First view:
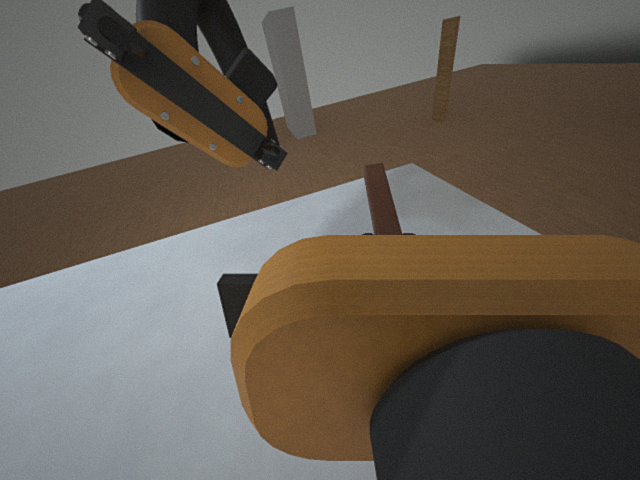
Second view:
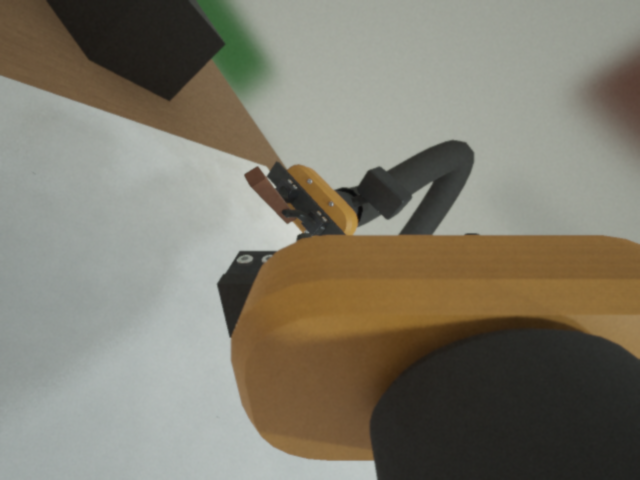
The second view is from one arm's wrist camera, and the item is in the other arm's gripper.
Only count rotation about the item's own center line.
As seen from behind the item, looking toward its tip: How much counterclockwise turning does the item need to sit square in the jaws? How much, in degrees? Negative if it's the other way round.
-9.5
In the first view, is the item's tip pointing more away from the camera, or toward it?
Away
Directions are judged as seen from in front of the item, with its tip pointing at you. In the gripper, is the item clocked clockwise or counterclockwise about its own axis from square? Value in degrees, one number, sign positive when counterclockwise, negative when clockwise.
-9.5
